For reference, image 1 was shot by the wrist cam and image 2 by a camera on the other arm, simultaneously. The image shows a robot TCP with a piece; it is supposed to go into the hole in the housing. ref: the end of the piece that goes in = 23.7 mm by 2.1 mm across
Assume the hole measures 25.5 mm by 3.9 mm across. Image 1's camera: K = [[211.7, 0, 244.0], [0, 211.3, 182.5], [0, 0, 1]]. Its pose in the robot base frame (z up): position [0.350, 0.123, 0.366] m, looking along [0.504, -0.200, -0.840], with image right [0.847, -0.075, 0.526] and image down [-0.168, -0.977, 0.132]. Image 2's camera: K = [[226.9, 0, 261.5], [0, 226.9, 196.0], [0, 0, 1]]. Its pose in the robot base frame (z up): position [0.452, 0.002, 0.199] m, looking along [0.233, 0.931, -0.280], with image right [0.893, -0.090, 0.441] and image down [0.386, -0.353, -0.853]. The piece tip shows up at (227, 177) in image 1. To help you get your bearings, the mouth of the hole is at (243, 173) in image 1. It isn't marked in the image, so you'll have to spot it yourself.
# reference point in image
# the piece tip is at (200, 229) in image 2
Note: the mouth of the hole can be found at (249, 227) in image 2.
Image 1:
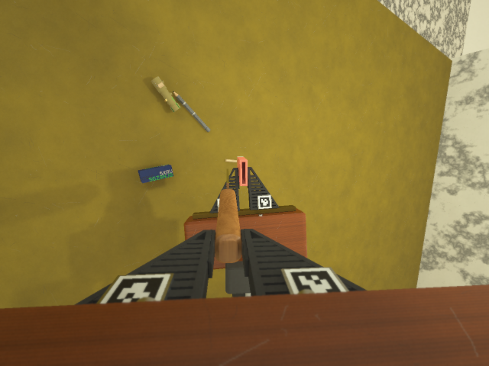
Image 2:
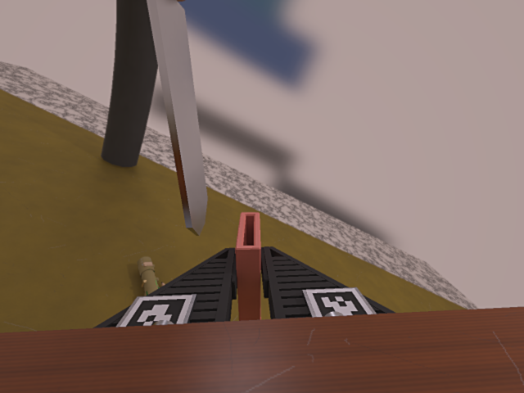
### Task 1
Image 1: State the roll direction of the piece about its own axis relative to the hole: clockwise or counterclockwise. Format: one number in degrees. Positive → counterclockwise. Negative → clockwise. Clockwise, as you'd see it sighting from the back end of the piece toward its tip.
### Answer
-1

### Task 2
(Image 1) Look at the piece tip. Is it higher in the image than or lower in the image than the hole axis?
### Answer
lower

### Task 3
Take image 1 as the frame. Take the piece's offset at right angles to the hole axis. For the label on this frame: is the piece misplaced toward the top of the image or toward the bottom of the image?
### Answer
Bottom

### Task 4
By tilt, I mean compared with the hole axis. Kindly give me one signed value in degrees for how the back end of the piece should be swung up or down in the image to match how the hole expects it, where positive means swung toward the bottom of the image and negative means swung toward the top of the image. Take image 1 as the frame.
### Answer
-3°

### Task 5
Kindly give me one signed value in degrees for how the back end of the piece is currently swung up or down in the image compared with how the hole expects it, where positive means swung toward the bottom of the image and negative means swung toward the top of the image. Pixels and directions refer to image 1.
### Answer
+3°

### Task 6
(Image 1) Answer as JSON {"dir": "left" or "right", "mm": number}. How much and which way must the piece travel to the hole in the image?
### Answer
{"dir": "right", "mm": 19}

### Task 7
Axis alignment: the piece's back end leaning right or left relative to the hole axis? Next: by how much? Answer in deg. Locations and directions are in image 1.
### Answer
left, 1°

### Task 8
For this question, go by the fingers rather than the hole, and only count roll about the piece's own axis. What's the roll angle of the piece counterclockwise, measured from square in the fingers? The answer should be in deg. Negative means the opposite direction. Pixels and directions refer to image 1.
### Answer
0
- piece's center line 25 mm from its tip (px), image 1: (227, 183)
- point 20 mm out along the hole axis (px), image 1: (245, 175)
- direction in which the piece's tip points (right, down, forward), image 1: [-0.08, -0.24, 0.97]
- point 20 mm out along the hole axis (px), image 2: (248, 181)
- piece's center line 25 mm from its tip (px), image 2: (191, 167)
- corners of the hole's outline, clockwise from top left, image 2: (245, 214), (254, 214), (253, 244), (242, 244)
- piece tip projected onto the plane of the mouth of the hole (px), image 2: (201, 233)
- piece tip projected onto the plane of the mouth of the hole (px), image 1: (227, 177)

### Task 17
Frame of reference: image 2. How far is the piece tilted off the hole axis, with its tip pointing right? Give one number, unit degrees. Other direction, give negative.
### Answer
1

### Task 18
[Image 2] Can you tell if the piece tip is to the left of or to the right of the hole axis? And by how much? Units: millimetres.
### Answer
left, 19 mm

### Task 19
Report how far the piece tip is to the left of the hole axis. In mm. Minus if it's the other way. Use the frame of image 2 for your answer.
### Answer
19
